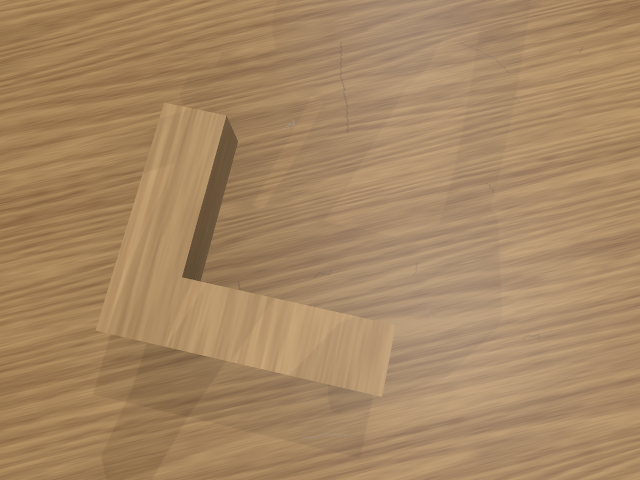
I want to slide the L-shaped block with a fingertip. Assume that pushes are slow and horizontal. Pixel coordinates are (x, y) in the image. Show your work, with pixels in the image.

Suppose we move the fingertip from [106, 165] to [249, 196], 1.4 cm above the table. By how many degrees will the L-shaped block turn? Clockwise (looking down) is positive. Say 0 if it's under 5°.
Center of mass: [223, 276]
Looking along the push, its line passes 3.4 cm left of the center of mass.
Pushing on the left turns it clockwise.
Answer: 32
